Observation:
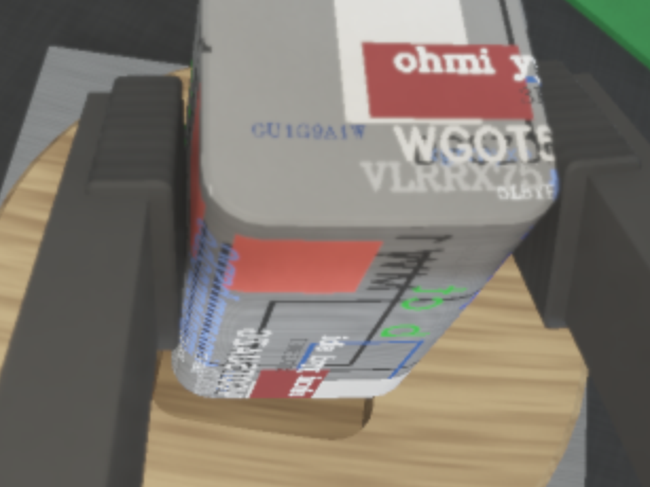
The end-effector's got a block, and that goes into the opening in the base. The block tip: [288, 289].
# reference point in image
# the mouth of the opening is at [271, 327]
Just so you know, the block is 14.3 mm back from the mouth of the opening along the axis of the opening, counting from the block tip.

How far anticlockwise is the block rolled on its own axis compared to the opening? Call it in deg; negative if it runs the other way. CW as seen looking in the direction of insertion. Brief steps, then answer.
Across its tip, its midline runs from [176, 287] to [395, 289]
Matched to the opening, that would run from [178, 270] to [395, 306]
So it's rolled about 10° anticlockwise
So: 10

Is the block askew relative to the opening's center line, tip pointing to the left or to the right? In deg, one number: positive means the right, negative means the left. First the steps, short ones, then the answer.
Tip at [288, 289]
50 mm back along its center line: [348, 140]
If it were straight, that would be at [315, 127]
The difference has a component of 34.0 px to the right
At about 8.2 px/mm, that's 34.0 / 8.2 = 4.1 mm
Its rear end leans asin(4.1 / 50) = 5° that way, so its tip points to the left
So: -5

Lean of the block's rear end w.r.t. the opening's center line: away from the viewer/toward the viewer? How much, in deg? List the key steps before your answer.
Tip at [288, 289]
50 mm back along its center line: [348, 140]
If it were straight, that would be at [315, 127]
The difference has a component of 7.9 px toward the viewer
At about 6.89 px/mm, that's 7.9 / 6.89 = 1.1 mm
Its rear end leans asin(1.1 / 50) = 1° that way, so its tip points away from the viewer
So: toward, 1 degree

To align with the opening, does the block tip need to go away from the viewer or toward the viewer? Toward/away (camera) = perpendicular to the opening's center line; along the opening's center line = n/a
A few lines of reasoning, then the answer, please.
Tip at [288, 289], opening at [271, 327]
Gap along the axis ≈ 14.3 mm
Pushed straight in, it lands at [282, 320]
Its miss has a component of 8.2 px away from the viewer
Scale that way ≈ 5.18 px/mm
Offset = 8.2 / 5.18 = 1.6 mm
So: toward

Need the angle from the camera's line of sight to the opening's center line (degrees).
21 degrees
